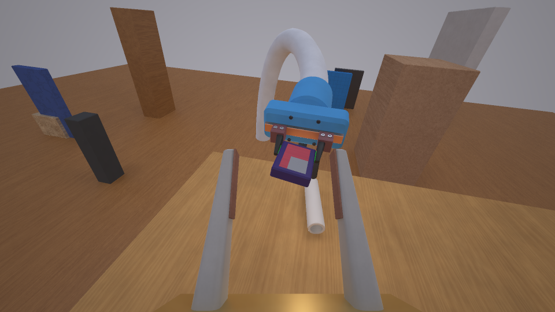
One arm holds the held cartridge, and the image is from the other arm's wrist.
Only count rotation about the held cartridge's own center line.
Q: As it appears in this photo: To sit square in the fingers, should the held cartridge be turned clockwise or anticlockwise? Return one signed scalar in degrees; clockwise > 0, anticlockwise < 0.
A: -7.0
